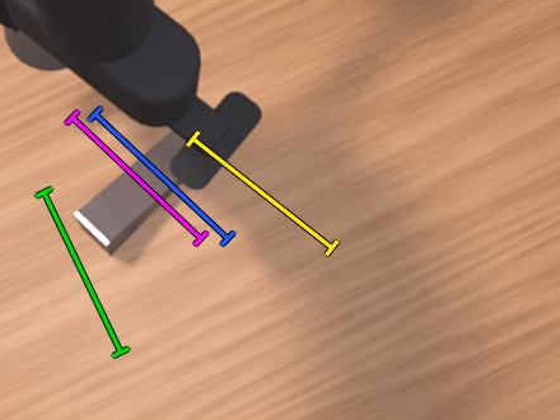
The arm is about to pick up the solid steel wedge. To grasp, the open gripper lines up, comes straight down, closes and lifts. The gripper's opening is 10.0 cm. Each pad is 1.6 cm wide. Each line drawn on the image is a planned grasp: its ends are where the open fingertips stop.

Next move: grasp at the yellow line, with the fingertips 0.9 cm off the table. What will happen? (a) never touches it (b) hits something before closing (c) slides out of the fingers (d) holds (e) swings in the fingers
b
